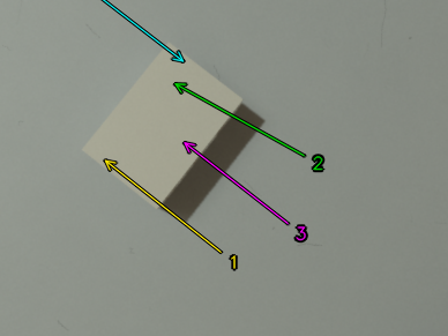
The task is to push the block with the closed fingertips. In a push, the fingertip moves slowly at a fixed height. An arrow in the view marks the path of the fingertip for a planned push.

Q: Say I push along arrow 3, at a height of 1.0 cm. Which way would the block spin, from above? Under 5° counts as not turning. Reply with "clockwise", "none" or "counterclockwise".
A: none
